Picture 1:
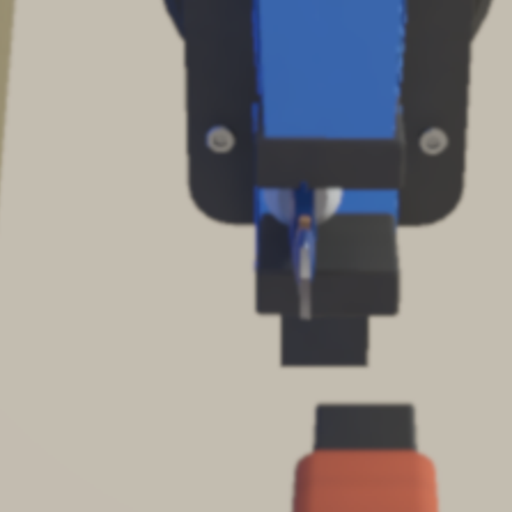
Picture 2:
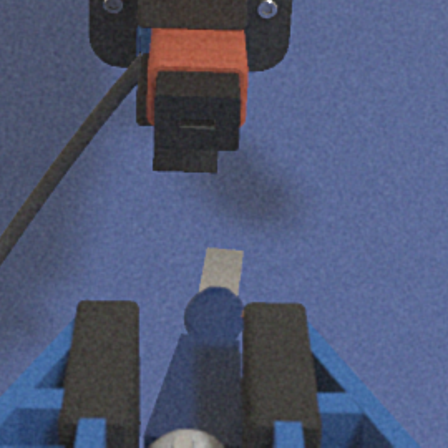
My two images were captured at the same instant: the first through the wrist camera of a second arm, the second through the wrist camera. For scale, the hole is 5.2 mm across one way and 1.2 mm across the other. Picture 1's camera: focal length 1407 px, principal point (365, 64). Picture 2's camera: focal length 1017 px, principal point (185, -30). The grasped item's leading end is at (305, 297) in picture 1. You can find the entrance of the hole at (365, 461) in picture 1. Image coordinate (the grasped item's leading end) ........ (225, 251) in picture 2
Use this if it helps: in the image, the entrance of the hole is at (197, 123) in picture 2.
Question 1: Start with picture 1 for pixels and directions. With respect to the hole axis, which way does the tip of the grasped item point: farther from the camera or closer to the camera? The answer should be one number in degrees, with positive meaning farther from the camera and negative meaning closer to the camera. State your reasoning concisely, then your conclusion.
Tip at (305, 297)
30 mm back along its center line: (303, 205)
If it were straight, that would be at (314, 178)
The difference has a component of 26.8 px farther from the camera
At about 6.91 px/mm, that's 26.8 / 6.91 = 3.9 mm
Its rear end leans asin(3.9 / 30) = 7° that way, so its tip points closer to the camera
Final answer: -7
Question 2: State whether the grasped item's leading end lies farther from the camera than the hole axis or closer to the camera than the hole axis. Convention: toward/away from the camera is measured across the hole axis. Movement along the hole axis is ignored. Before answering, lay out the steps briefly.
Picture 1: tip at (305, 297), hole at (365, 461)
Picture 2: tip at (225, 251), hole at (197, 123)
Let g be the gap along the axis, d the offset away from picture 1's camera, and s the offset to the right in picture 1
s ≈ -6.7 mm
In picture 1 it looks 17.4 mm out along the axis: 0.6 g - 0.8 d - 0.03 s = 17.4
In picture 2 it looks 3.9 mm across the axis (right is positive): -1.0 d - 0.01 s = 3.9
Solving: g = 23.6 mm, d = -3.8 mm
Final answer: closer
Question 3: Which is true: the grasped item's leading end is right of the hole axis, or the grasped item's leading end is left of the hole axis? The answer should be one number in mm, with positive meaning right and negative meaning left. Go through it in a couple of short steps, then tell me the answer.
Tip at (305, 297), hole at (365, 461)
Gap along the axis ≈ 23.5 mm
Pushed straight in, it lands at (295, 425)
Its miss has a component of 70.9 px left
Scale that way ≈ 10.54 px/mm
Offset = 70.9 / 10.54 = 6.7 mm
Final answer: -6.7
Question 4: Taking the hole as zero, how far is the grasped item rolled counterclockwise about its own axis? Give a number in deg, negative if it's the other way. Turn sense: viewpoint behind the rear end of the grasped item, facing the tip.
1
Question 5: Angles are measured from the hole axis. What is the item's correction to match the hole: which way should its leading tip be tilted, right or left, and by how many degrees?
Left, 3 degrees
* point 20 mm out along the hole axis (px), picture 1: (365, 346)
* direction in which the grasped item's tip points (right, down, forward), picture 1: [0.05, 0.24, -0.97]
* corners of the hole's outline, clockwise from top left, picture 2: (180, 119), (214, 120), (213, 127), (180, 126)
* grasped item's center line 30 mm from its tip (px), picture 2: (196, 428)
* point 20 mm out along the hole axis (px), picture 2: (196, 195)
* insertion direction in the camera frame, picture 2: [0.01, -0.35, 0.94]
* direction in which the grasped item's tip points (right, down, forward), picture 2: [0.14, -0.39, 0.91]
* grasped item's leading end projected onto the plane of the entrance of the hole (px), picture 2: (221, 161)
